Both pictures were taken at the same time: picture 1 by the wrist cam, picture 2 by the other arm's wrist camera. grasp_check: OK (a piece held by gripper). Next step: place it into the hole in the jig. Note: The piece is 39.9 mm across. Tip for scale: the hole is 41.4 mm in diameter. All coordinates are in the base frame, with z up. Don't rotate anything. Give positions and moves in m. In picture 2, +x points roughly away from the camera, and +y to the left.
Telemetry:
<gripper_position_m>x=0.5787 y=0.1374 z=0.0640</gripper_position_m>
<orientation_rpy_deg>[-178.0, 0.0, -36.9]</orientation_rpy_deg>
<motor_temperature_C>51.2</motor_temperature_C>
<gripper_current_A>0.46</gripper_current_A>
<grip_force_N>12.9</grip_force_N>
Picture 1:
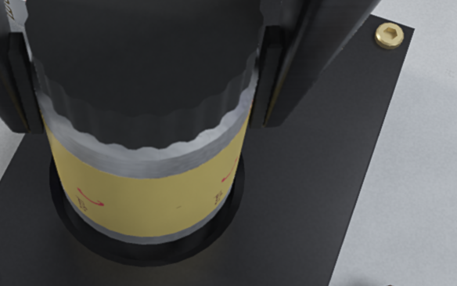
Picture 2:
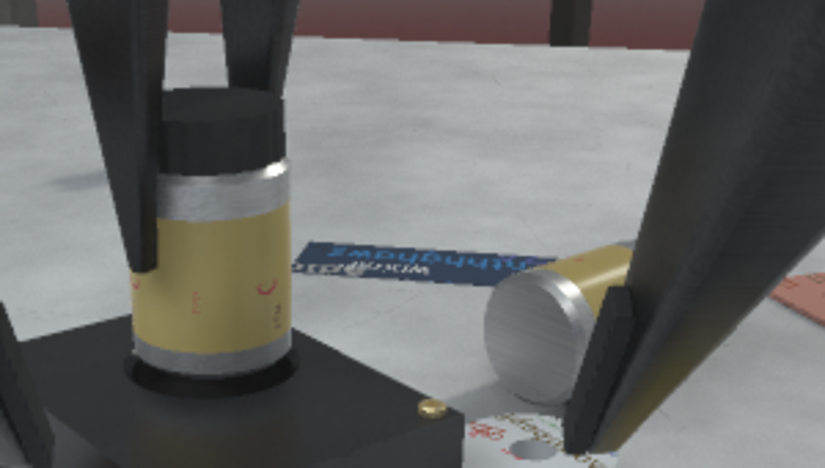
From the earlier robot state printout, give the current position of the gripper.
x=0.5787 y=0.1374 z=0.0640
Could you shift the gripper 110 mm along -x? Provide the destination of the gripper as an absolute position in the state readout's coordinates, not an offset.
x=0.4687 y=0.1374 z=0.0640
